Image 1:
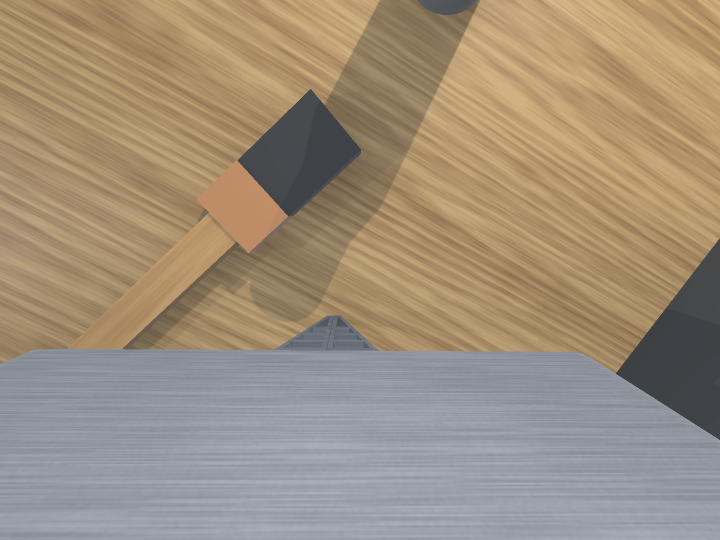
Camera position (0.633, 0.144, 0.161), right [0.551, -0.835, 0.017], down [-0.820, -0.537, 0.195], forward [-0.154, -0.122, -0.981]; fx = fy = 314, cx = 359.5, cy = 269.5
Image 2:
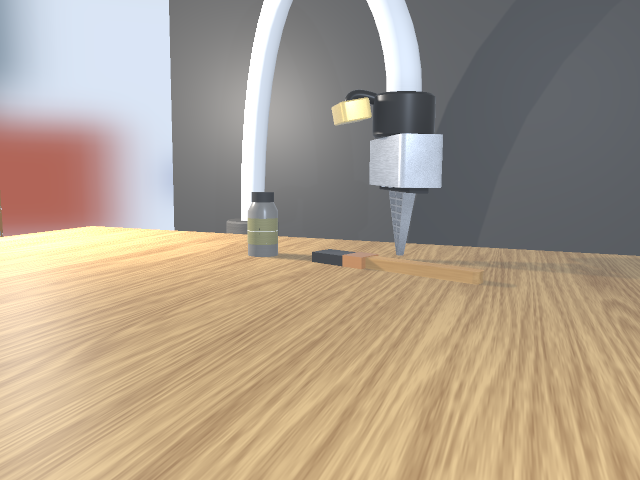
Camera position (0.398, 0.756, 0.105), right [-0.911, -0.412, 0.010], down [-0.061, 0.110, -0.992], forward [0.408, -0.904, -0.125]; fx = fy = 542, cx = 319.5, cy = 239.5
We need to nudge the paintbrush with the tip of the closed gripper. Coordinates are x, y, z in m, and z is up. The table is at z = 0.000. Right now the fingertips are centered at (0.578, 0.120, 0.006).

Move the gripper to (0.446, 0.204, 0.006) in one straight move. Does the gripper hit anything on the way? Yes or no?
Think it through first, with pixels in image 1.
Path of the gripper's tip: (334, 322) to (79, 433)
Height above the table: 0.006 m to 0.006 m
Nothing is in the way.
Answer: No

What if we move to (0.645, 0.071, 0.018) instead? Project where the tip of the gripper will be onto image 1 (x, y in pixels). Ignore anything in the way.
(499, 271)

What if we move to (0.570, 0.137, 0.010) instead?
(296, 320)
